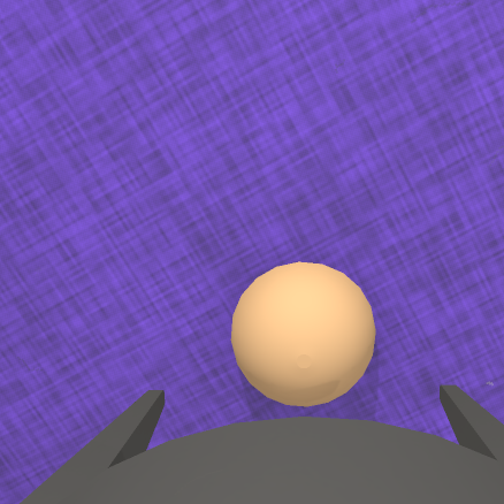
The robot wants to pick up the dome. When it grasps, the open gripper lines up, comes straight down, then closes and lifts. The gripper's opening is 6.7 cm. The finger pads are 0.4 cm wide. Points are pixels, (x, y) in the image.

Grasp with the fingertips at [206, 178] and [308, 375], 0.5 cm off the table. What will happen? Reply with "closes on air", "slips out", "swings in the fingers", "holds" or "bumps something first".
bumps something first
